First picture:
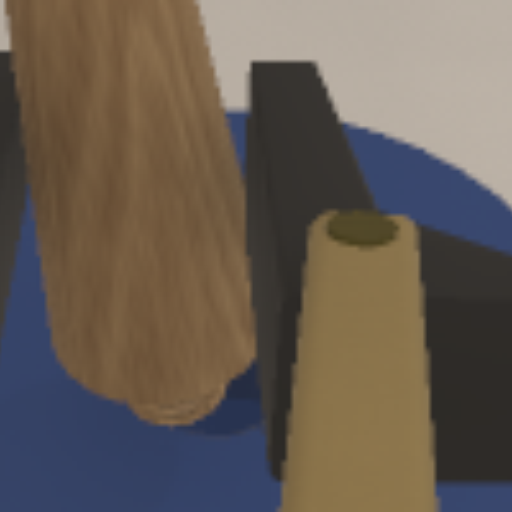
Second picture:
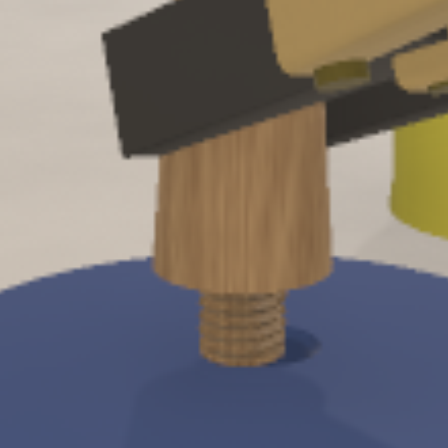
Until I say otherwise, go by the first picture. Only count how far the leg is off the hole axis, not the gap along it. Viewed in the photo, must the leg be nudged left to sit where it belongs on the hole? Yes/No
No

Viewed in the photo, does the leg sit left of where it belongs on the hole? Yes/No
Yes
